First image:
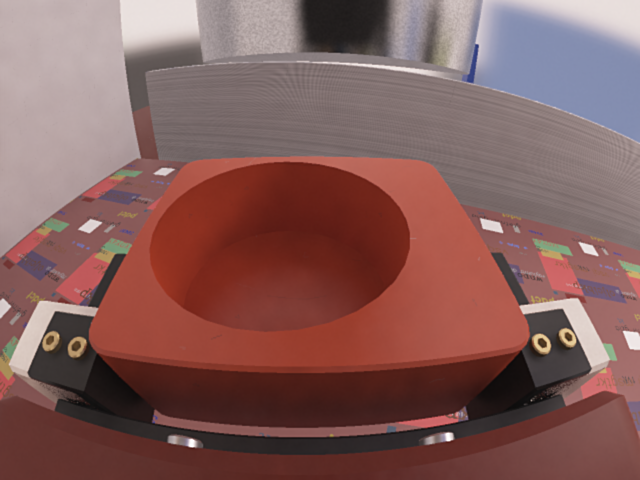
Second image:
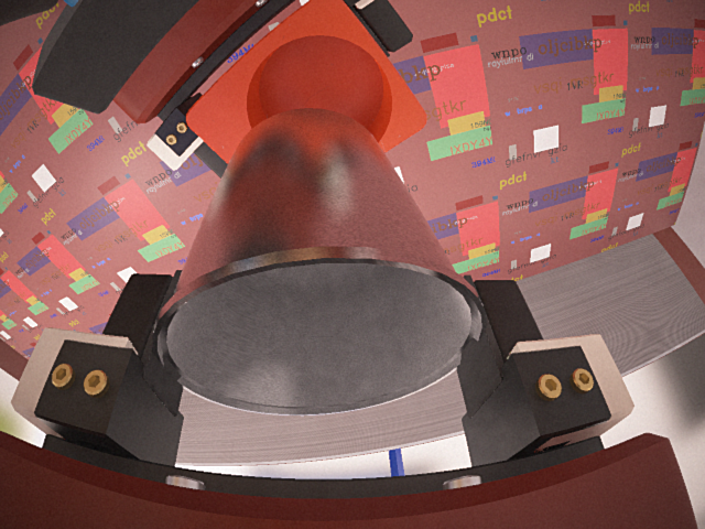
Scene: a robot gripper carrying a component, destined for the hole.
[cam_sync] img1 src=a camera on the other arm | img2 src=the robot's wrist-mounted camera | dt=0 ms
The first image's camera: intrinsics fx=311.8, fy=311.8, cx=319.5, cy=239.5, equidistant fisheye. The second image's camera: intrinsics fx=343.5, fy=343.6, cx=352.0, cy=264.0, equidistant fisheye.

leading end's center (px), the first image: (336, 59)
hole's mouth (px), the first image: (277, 219)
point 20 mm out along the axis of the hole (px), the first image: (272, 130)
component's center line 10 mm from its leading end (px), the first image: (338, 12)
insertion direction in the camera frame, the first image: [-0.02, 0.77, 0.64]
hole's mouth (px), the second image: (318, 107)
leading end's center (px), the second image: (308, 180)
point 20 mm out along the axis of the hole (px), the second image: (316, 123)
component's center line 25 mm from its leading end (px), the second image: (311, 233)
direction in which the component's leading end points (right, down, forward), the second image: [-0.13, -0.75, 0.64]
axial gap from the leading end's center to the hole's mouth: 31.9 mm
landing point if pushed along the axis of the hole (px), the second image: (312, 144)
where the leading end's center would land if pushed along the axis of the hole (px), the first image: (330, 192)
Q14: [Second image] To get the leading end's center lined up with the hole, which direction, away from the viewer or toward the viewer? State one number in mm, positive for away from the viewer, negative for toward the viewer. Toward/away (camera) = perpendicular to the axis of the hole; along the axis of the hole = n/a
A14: -16.1
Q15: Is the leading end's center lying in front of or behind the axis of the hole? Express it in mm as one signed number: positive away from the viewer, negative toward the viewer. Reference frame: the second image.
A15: 16.1
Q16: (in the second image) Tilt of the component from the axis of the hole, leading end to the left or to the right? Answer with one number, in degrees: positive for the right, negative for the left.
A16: -6
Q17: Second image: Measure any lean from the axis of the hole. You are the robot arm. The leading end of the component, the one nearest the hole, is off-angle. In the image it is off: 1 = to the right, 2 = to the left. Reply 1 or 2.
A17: 2
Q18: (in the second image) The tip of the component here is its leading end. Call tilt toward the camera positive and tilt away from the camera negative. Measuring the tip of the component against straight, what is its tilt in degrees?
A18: +6°
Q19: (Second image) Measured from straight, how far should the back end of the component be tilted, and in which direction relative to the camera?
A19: 6°, toward the camera
